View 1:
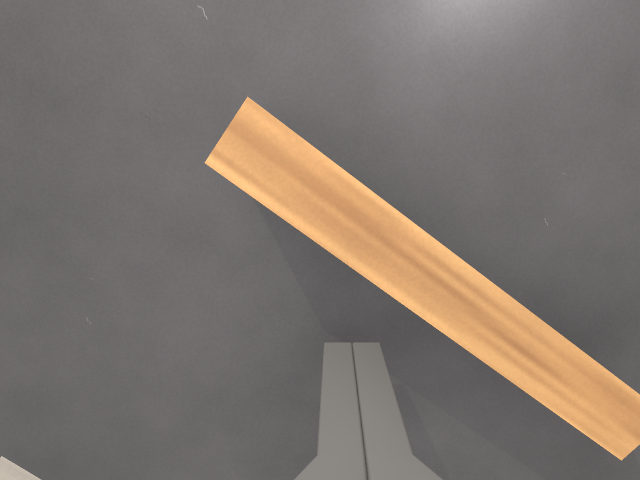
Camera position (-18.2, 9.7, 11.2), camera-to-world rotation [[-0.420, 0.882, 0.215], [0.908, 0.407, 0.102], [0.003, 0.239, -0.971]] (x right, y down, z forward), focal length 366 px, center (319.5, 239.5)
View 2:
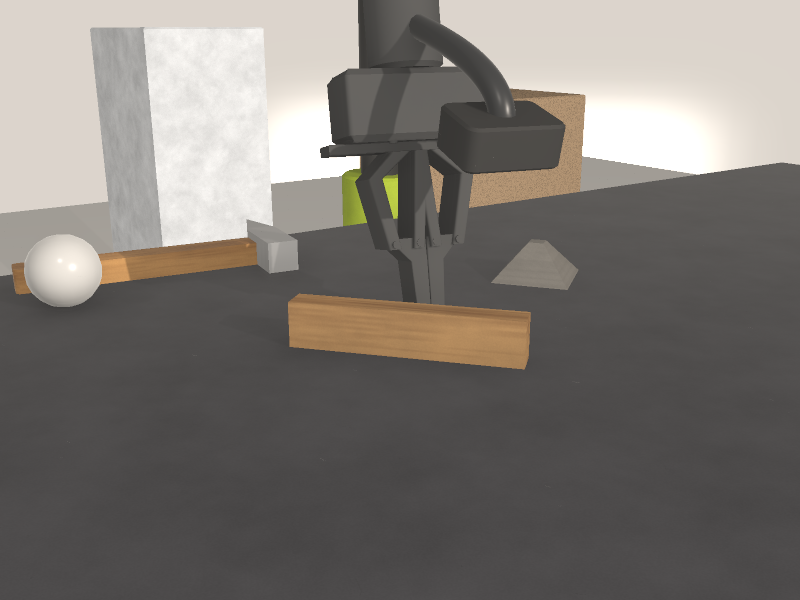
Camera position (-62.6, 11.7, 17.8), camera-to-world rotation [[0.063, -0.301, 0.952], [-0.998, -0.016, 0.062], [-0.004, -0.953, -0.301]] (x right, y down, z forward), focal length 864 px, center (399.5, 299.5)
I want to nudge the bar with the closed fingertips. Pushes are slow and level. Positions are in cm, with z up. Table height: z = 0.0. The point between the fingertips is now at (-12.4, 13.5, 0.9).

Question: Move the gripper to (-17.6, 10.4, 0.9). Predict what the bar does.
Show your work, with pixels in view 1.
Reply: The push goes from (350, 371) to (334, 179).
In view 1, it goes mostly up.
The center of mass is at (440, 282). Projected to the push's height, it's at (434, 276).
The push's line passes left of the center of mass.
Pushing up, left of the center of mass, turns it clockwise.
Answer: It slides, and turns clockwise by about 20° (seen from above).

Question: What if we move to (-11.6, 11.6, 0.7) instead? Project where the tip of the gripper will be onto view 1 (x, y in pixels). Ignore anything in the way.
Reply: (287, 367)
